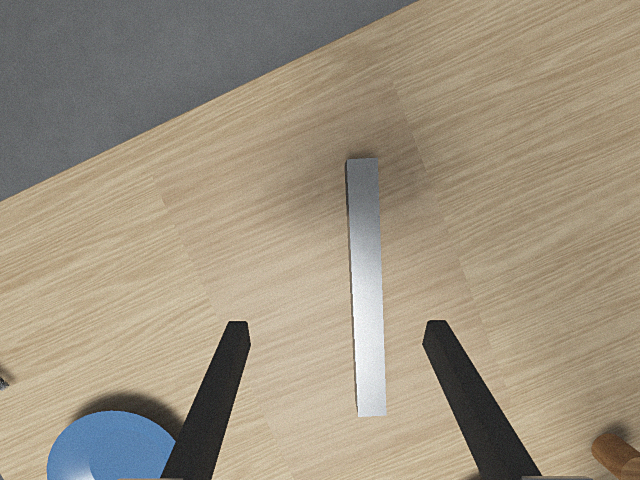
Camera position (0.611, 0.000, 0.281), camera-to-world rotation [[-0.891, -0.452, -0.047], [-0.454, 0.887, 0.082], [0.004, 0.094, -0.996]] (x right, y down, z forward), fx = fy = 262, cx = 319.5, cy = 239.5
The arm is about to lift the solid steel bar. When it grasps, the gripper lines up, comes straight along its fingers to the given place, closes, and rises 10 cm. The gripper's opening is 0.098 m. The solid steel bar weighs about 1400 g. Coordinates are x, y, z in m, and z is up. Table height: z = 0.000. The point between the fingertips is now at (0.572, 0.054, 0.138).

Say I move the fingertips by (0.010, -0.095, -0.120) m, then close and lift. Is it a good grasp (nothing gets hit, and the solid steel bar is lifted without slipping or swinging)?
No

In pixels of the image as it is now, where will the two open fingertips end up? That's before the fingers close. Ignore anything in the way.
(313, 191) and (412, 191)

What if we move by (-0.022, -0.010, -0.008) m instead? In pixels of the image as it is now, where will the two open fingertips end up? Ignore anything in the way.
(293, 328) and (458, 327)

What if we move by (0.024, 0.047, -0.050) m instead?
(211, 342) and (340, 341)

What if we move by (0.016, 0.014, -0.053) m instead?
(240, 307) and (368, 307)

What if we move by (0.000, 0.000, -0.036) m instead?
(263, 309) and (403, 308)

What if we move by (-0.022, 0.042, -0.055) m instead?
(270, 358) and (394, 358)

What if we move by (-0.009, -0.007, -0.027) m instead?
(277, 310) and (424, 310)

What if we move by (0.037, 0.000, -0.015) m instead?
(202, 294) and (361, 294)

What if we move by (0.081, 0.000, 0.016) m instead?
(91, 274) and (292, 273)
